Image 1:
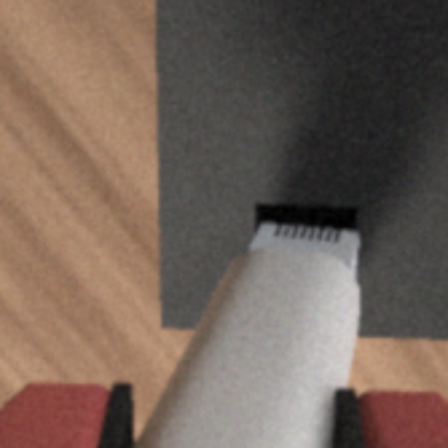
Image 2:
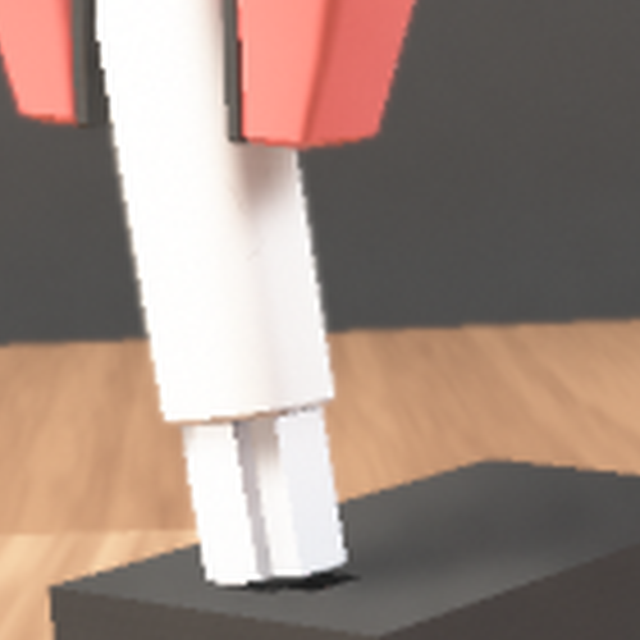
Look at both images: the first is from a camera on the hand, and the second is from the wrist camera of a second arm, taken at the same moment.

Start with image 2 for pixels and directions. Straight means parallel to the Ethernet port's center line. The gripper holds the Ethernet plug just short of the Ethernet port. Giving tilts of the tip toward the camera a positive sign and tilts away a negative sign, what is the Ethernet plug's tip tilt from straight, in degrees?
+5°

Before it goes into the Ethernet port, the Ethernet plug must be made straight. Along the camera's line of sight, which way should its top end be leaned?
Toward the camera

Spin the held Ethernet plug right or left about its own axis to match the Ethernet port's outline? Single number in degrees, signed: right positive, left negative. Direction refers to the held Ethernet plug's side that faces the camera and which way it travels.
0

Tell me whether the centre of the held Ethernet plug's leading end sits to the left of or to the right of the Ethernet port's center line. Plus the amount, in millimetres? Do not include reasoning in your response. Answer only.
1 mm left

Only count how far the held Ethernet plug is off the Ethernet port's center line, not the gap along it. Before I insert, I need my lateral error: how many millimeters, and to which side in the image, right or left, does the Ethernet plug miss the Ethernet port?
1 mm, left

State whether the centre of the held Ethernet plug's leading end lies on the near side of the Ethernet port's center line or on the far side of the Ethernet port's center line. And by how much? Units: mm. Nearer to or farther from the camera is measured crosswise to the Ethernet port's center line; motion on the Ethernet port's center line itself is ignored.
2 mm to the near side
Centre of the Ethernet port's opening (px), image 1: (305, 233)
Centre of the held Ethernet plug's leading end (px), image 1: (308, 252)
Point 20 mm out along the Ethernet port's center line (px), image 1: (306, 307)
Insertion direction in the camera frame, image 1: [0.13, -0.41, 0.90]
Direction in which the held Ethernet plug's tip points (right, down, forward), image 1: [0.26, -0.39, 0.88]
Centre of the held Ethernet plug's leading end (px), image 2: (276, 572)
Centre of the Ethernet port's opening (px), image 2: (288, 577)
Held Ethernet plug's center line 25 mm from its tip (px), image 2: (232, 304)
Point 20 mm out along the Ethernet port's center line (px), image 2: (274, 365)
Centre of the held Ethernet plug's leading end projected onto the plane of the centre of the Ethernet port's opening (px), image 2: (277, 582)
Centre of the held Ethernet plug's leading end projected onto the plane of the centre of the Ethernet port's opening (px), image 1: (308, 249)

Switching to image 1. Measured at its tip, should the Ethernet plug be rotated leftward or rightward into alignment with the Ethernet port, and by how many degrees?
Leftward, 8°
